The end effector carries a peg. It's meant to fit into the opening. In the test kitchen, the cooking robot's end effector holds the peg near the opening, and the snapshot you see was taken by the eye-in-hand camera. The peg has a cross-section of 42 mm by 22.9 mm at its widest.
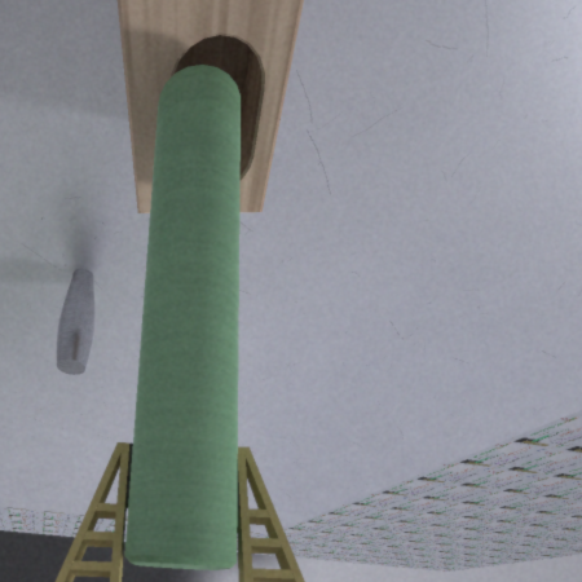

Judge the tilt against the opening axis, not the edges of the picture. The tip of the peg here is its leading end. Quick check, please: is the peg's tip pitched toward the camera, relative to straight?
Yes

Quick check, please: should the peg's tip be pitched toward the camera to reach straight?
No

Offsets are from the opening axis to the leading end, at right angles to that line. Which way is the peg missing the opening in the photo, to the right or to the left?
It's missing it to the left.

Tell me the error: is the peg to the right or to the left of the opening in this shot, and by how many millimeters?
To the left, 5.1 millimeters

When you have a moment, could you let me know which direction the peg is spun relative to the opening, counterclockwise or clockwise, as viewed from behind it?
Clockwise

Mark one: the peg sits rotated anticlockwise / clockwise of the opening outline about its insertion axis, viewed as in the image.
clockwise

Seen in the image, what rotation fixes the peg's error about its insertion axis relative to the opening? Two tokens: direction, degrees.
anticlockwise 2
